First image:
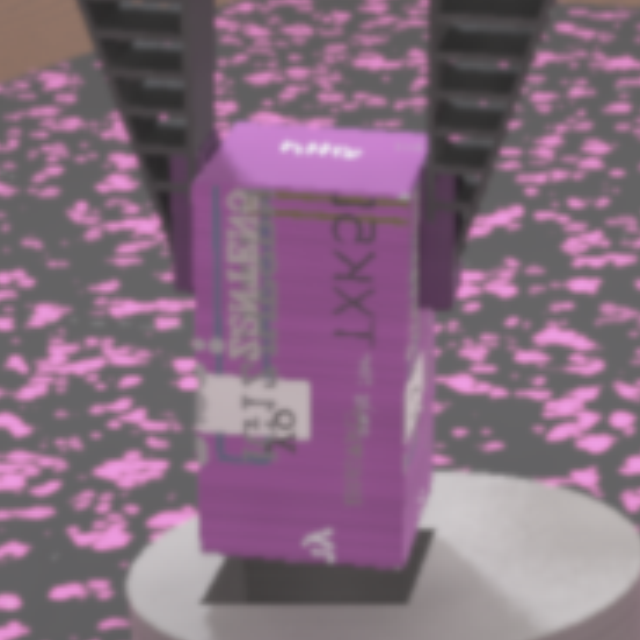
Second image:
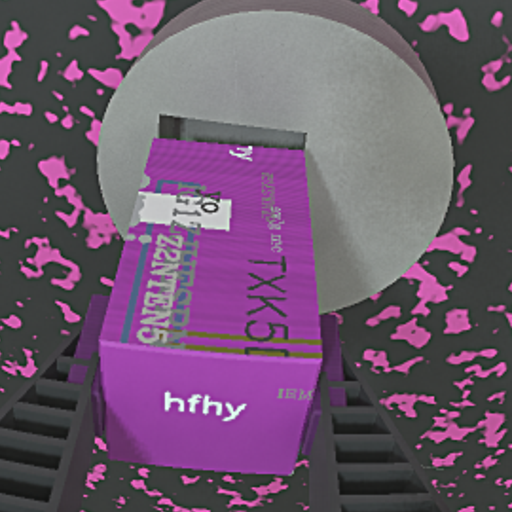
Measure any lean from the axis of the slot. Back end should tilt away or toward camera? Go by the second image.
toward
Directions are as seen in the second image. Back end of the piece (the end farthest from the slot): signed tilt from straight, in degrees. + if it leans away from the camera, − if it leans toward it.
1.6°
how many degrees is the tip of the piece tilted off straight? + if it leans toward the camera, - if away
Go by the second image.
+1.6°
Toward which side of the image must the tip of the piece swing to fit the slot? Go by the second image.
Right
